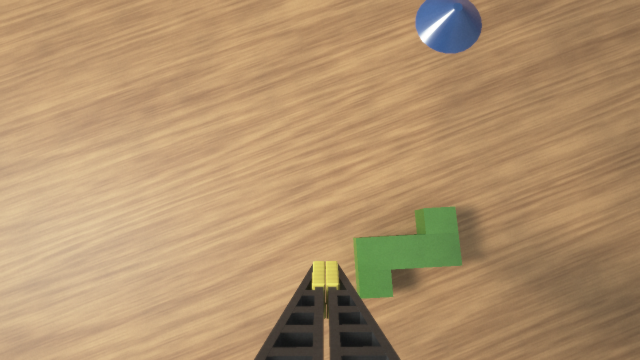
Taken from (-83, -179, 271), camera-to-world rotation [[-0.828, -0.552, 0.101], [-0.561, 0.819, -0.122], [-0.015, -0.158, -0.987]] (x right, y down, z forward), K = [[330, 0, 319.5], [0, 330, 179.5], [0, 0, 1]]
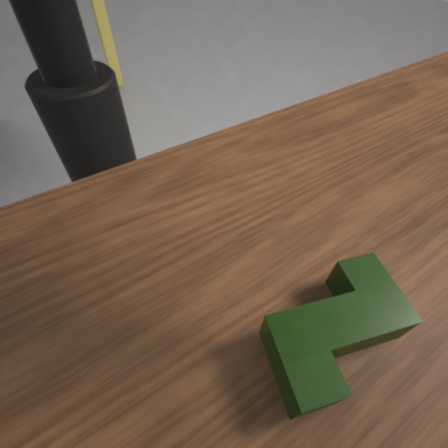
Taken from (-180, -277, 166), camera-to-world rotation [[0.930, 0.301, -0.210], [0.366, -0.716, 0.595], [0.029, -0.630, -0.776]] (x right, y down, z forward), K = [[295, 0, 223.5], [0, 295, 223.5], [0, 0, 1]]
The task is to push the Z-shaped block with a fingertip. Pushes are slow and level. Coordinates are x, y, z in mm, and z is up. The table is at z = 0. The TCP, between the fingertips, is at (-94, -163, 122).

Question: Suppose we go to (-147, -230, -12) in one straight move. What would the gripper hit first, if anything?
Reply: The Z-shaped block
